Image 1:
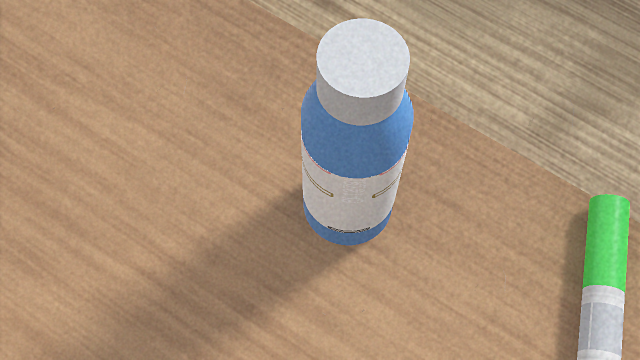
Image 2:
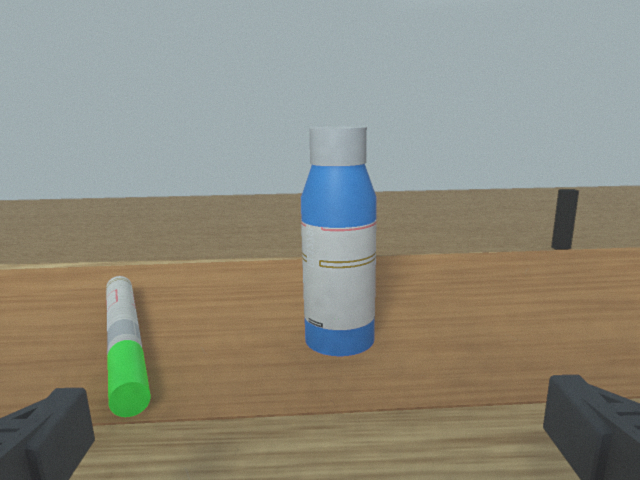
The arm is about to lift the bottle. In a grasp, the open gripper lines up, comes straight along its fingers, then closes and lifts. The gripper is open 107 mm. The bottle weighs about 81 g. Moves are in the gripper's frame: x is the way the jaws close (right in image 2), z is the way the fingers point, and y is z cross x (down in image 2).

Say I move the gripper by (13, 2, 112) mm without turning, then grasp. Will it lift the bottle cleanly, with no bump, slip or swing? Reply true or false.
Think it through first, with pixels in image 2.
Open fingertips: (230, 265) and (455, 259)
Their height above the table: 52 mm
Way in: clear.
Between the pads: nothing. They close 4 mm short of it.
Answer: false
